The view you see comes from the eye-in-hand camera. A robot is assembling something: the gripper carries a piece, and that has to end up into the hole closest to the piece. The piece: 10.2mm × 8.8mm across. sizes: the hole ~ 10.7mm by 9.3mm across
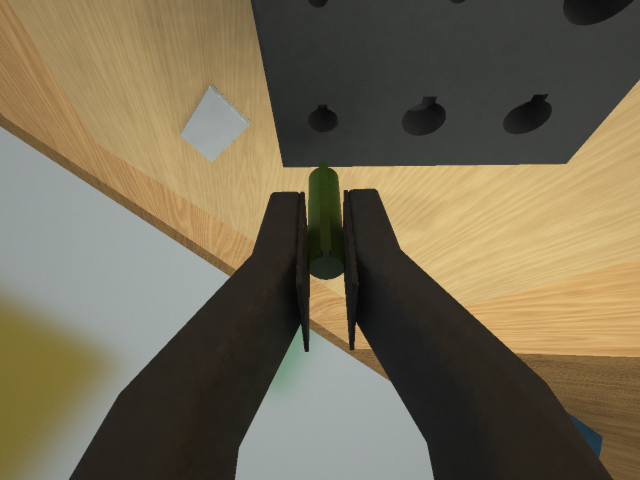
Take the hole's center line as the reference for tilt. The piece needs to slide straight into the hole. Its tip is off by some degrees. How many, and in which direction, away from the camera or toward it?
18 degrees, away from the camera.

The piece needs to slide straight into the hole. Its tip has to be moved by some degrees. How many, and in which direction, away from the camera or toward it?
18 degrees, toward the camera.

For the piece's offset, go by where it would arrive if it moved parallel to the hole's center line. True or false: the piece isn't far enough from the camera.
False

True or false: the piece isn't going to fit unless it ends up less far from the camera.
True
